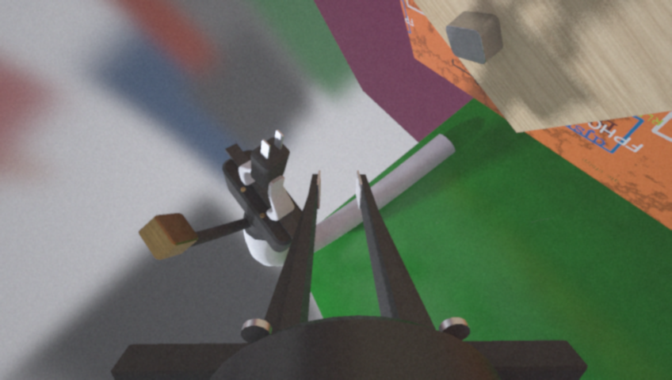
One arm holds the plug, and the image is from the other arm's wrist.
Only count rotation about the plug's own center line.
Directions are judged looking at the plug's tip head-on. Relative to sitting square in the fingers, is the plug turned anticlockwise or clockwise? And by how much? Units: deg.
8° anticlockwise
